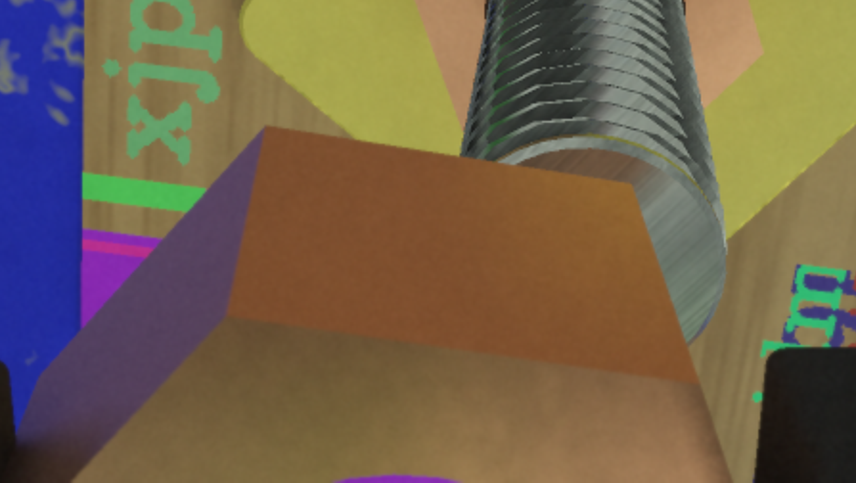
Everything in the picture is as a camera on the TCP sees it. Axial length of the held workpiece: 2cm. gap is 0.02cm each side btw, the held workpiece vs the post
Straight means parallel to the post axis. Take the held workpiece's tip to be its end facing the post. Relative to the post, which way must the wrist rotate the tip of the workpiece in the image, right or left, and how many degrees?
Right, 7.3 degrees
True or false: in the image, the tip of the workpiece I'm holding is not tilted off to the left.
False
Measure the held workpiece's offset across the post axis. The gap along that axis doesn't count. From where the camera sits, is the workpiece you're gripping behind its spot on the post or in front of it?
In front
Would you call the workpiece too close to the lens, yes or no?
Yes
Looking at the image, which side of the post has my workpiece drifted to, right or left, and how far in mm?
Left, 12.5 mm
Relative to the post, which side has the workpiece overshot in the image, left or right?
Left
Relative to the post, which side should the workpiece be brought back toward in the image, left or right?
Right
